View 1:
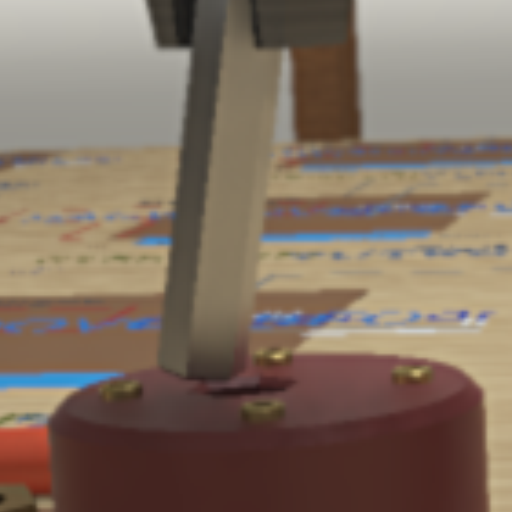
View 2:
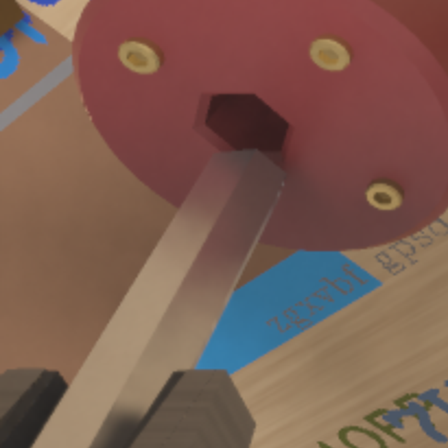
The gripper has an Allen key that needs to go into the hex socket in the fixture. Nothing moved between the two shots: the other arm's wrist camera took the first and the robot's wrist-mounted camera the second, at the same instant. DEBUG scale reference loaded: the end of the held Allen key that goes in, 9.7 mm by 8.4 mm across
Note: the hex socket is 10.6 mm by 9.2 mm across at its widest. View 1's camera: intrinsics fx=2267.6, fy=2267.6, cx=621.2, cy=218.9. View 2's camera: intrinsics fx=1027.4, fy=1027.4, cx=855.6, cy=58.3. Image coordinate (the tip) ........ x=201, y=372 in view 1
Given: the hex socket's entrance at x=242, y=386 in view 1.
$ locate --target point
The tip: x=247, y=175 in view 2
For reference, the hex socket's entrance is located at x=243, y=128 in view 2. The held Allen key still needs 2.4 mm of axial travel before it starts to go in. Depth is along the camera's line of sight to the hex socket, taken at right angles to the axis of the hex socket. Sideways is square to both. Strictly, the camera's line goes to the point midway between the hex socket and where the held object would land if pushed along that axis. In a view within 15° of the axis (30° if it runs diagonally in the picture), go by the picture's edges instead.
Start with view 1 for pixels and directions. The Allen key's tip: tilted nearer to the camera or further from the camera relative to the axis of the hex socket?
further

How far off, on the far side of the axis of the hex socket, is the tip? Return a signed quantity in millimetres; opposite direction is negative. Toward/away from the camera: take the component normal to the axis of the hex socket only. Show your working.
View 1: tip at x=201, y=372, hex socket at x=242, y=386
View 2: tip at x=247, y=175, hex socket at x=243, y=128
Let g be the gap along the axis, d the offset away from view 1's camera, and s the offset to the right in view 1
s ≈ -4.4 mm
In view 1 it looks 1.8 mm out along the axis: 0.98 g + 0.18 d = 1.8
In view 2 it looks 3.7 mm across the axis (right is positive): -1.0 d - 0.06 s = 3.7
Solving: g = 2.5 mm, d = -3.4 mm
=> -3.4

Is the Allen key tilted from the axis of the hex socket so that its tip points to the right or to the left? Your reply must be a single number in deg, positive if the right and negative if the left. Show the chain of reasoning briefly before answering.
Tip at x=201, y=372
30 mm back along its center line: x=232, y=97
If it were straight, that would be at x=185, y=93
The difference has a component of 46.8 px to the right
At about 9.63 px/mm, that's 46.8 / 9.63 = 4.9 mm
Its tail end leans asin(4.9 / 30) = 9° that way, so its tip points to the left
=> -9
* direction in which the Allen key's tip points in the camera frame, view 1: [-0.14, 0.98, 0.17]
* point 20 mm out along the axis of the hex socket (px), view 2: x=151, y=245
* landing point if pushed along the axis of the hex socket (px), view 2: x=257, y=162
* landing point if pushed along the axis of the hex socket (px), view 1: x=202, y=394

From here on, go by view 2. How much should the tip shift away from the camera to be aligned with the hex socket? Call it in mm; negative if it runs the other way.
-4.2

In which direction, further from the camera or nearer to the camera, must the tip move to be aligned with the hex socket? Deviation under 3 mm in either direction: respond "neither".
nearer
